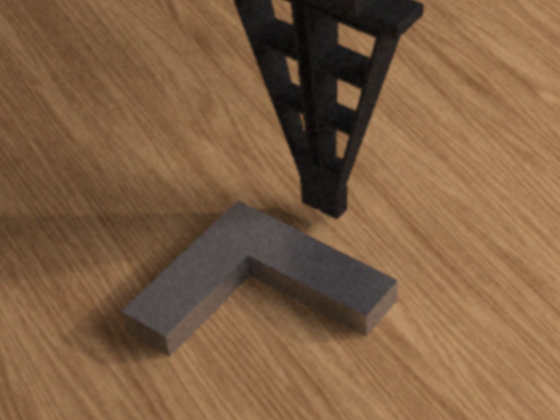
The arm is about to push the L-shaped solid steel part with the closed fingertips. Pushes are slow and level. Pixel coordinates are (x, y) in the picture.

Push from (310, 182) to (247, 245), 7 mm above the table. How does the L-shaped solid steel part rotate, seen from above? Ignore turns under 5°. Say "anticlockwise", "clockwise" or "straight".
anticlockwise
